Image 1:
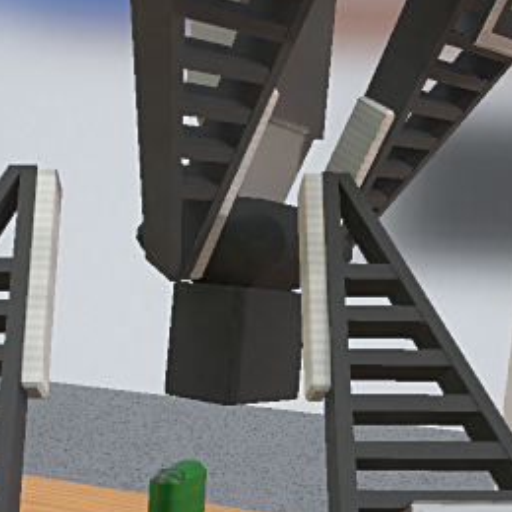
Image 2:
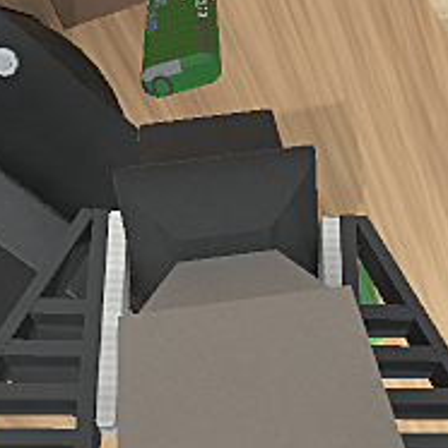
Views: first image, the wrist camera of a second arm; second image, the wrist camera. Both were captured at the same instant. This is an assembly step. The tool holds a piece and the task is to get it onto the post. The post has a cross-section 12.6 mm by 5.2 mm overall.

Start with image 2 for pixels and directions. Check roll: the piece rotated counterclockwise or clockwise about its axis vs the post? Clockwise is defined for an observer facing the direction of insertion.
Clockwise

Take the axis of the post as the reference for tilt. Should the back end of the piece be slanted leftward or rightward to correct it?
It should be slanted leftward.

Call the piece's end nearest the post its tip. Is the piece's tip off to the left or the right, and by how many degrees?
The left, 3°

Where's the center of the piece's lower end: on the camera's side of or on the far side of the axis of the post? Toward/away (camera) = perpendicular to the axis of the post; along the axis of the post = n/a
Far side

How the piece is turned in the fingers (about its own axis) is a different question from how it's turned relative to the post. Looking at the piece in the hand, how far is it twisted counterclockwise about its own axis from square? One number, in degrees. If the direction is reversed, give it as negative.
7

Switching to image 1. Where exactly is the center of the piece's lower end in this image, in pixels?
(232, 397)

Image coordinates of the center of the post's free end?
(179, 466)

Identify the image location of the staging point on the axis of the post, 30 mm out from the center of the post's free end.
(191, 269)

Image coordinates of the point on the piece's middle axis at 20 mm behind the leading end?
(245, 264)

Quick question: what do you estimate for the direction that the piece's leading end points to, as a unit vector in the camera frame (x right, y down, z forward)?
[-0.09, 1.00, 0.01]

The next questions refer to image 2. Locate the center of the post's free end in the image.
(181, 78)

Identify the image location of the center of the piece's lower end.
(210, 152)

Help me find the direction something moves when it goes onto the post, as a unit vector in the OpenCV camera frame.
[-0.07, -0.65, 0.76]

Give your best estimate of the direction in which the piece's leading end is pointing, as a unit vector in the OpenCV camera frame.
[-0.13, -0.64, 0.76]

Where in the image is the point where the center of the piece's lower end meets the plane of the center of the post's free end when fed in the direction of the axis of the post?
(208, 116)

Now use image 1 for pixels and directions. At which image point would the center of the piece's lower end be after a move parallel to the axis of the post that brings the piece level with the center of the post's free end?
(228, 471)
